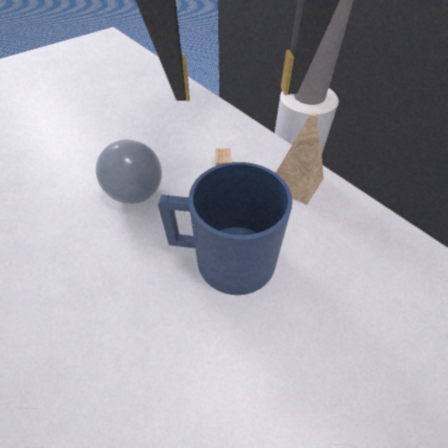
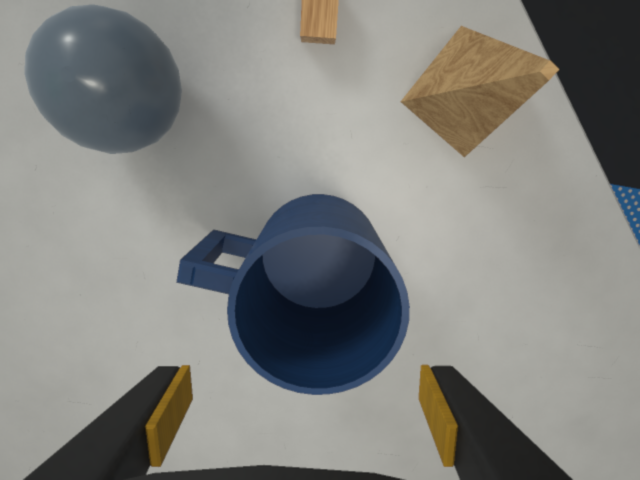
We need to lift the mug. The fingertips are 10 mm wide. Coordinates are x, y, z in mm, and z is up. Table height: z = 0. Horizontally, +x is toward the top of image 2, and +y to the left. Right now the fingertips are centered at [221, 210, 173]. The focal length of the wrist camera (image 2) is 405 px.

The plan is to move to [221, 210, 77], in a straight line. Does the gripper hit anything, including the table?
Yes.

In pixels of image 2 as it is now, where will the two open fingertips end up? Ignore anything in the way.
[251, 265] and [372, 265]

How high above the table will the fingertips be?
77 mm
